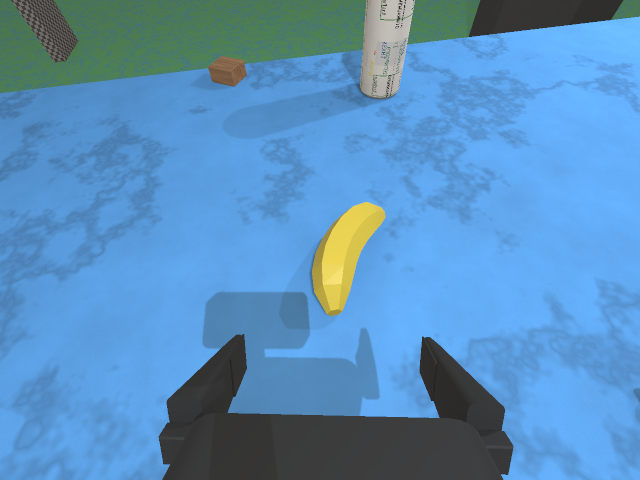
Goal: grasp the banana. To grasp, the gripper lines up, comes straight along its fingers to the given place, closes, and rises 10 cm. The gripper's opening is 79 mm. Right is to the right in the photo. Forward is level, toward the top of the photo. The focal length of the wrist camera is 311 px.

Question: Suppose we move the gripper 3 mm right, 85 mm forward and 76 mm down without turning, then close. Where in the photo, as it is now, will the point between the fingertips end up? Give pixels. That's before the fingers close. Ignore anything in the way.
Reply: (333, 271)

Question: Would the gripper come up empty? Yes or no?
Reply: No

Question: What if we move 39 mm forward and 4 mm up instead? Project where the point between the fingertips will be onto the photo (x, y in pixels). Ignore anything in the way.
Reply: (330, 272)

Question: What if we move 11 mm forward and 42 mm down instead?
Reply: (331, 353)

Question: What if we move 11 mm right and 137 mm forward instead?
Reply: (343, 153)

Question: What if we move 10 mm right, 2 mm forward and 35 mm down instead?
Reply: (350, 367)
